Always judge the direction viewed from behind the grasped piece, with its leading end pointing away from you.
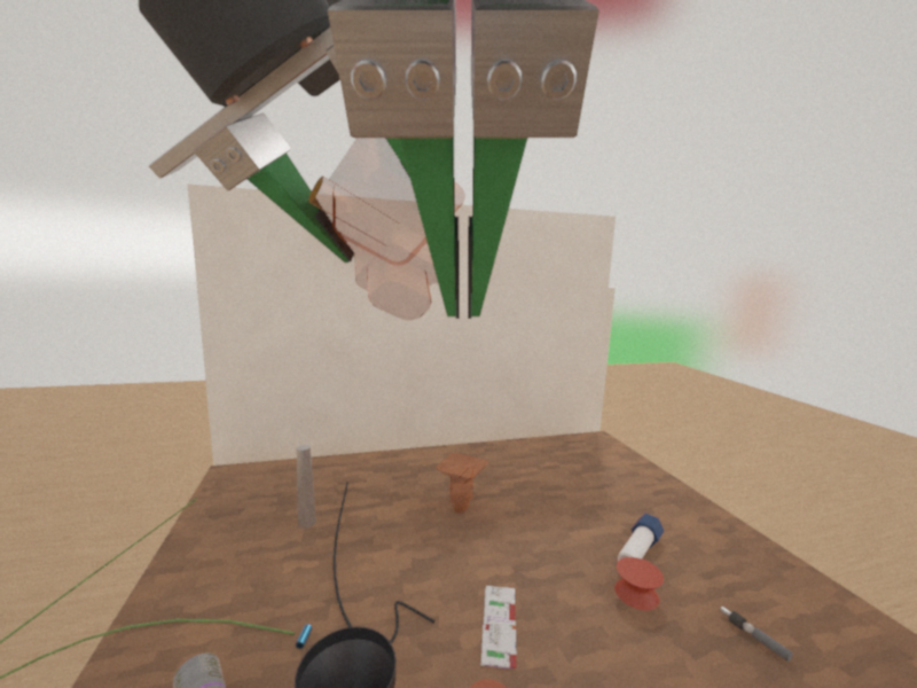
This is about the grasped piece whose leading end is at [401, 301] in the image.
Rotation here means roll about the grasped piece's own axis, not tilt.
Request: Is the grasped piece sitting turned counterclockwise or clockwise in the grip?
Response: clockwise

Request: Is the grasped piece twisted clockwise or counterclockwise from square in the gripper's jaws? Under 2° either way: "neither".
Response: clockwise
